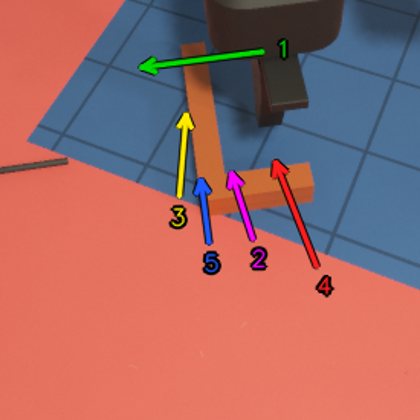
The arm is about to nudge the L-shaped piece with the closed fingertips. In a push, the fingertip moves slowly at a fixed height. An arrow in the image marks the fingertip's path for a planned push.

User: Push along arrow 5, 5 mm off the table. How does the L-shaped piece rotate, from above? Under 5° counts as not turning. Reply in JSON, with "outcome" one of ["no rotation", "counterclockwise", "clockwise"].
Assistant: {"outcome": "clockwise"}
